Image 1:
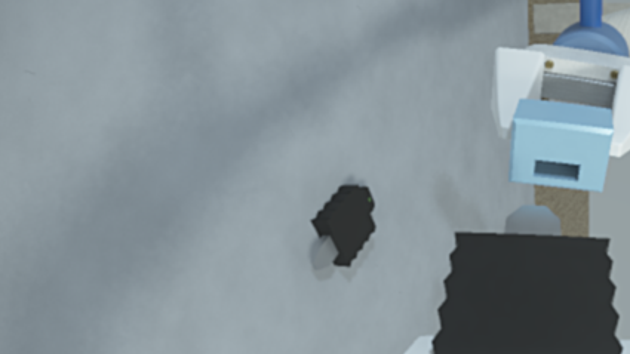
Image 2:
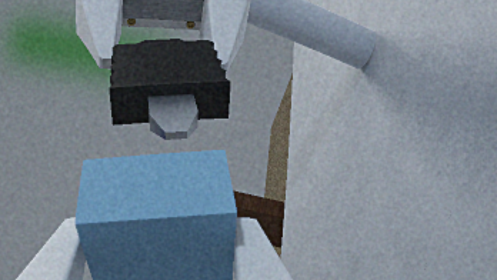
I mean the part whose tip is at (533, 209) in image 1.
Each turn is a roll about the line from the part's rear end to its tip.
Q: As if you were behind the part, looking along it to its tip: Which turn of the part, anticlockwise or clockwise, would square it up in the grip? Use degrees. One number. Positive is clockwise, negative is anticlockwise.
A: -5
